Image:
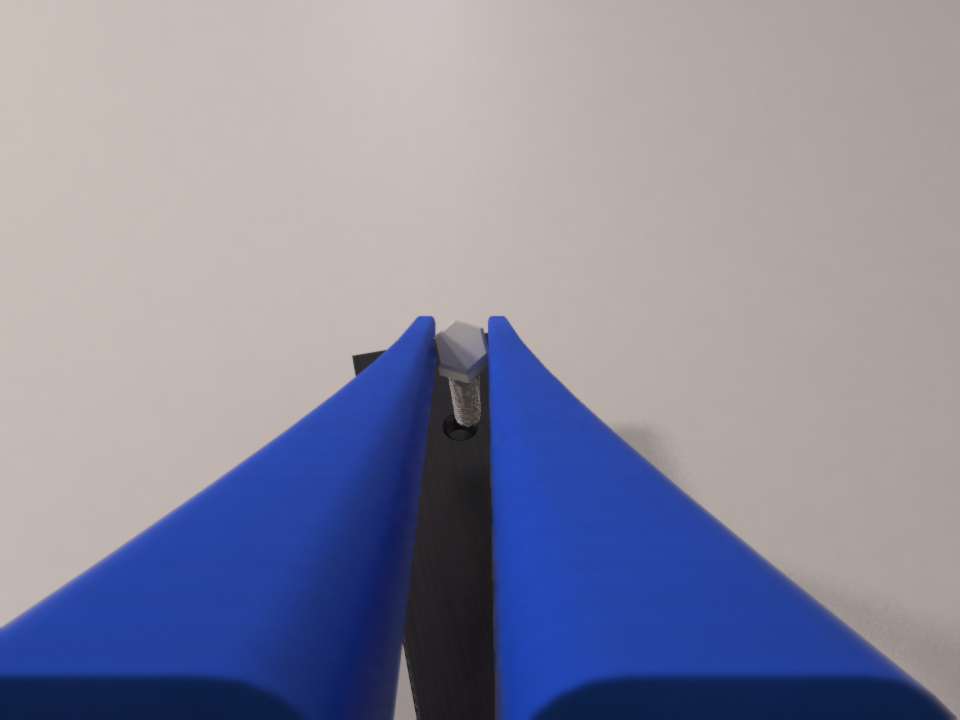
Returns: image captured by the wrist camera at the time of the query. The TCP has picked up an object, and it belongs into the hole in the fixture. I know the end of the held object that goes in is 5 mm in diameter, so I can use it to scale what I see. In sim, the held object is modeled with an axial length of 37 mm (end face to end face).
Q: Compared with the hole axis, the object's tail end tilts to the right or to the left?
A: Left

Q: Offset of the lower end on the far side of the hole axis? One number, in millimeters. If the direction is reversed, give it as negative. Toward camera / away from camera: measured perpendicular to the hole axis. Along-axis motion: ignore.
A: -4.6

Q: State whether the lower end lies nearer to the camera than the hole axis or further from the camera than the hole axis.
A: Nearer

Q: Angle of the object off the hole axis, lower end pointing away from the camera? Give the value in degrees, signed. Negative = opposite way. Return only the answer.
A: 21
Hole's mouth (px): [460, 426]
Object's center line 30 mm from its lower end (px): [462, 362]
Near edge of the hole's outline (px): [460, 437]
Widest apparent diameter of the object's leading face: 26 px
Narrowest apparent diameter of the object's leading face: 25 px
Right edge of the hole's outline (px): [473, 425]
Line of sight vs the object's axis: 16°
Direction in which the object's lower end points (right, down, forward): [0.02, 0.32, 0.95]
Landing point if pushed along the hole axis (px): [468, 445]
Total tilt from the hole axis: 21°
